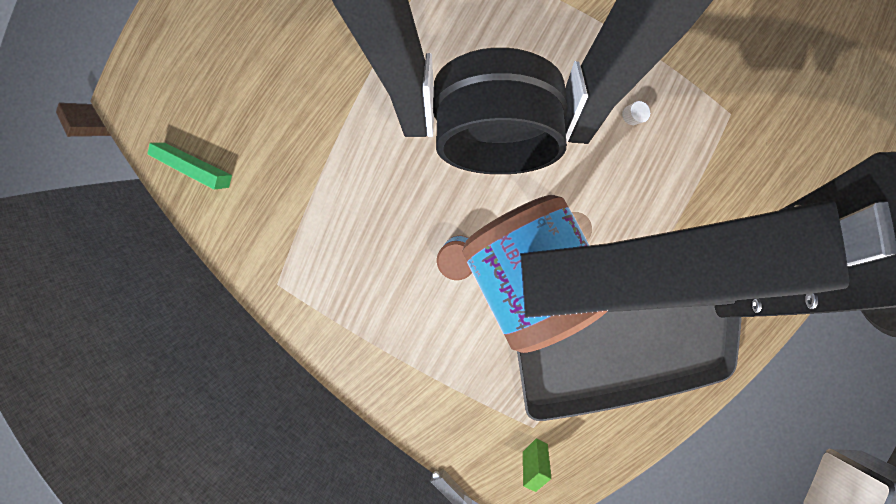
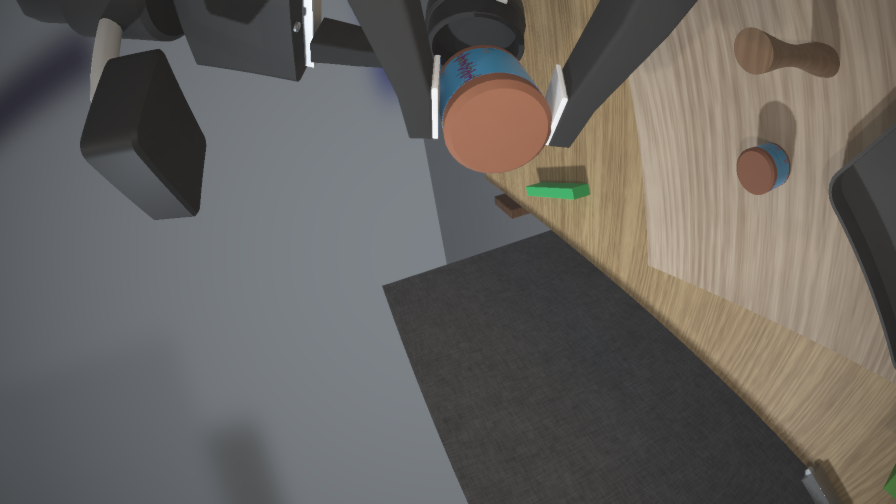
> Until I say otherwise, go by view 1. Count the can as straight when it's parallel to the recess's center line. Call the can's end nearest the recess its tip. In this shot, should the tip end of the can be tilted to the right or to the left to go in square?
It should be tilted to the right.
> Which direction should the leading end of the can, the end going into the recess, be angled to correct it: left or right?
right
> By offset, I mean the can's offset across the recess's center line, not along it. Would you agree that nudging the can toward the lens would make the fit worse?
No
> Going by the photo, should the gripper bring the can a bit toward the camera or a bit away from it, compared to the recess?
A bit toward the camera, 1.7 mm.
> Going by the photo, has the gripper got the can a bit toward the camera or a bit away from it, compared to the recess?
A bit away from the camera, 1.7 mm.
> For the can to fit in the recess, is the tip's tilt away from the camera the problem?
No
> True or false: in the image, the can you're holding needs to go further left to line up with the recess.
True
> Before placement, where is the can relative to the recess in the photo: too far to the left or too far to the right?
It's too far to the right.
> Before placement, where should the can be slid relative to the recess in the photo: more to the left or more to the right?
It should be slid more to the left.
